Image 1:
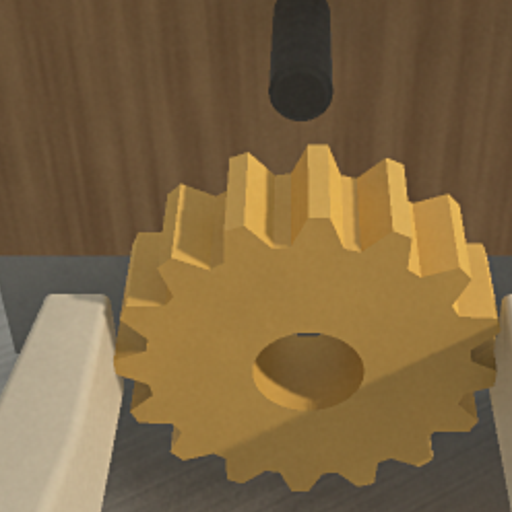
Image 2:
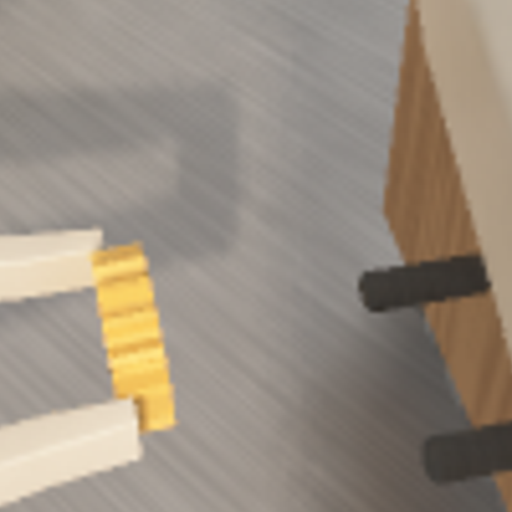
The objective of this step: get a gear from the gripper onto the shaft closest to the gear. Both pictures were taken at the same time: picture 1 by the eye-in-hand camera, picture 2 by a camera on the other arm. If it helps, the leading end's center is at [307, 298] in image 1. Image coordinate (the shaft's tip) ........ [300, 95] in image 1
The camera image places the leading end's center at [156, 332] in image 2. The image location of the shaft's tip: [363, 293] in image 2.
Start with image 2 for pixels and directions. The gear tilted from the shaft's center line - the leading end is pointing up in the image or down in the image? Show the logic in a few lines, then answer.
Leading end at [156, 332]
10 mm back along its center line: [107, 343]
If it were straight, that would be at [106, 340]
The difference has a component of 2.6 px down in the image
At about 5.33 px/mm, that's 2.6 / 5.33 = 0.5 mm
Its back end leans asin(0.5 / 10) = 3° that way, so its leading end points up in the image
=> up
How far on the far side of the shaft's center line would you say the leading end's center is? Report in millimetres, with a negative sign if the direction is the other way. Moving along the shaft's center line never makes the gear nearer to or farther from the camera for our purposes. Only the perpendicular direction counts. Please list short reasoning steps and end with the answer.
Image 2: leading end at [156, 332], shaft at [363, 293]
Image 1: leading end at [307, 298], shaft at [300, 95]
Let g be the gap along the axis, d the offset away from image 2's camera, and s the offset downward in image 2
s ≈ 0.6 mm
In image 2 it looks 41.6 mm out along the axis: 0.97 g + 0.25 d = 41.6
In image 1 it looks 19.2 mm out along the axis: 0.45 g + 0.73 d + 0.52 s = 19.2
Solving: g = 43.1 mm, d = -0.7 mm
=> -0.7
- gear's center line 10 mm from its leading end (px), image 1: [308, 371]
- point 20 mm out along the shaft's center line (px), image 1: [300, 177]
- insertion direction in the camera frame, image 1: [0.00, -0.68, 0.73]
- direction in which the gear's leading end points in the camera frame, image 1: [0.00, -0.74, 0.68]
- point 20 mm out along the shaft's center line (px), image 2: [268, 309]
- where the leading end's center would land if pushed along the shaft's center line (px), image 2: [365, 296]
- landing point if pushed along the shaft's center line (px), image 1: [307, 94]
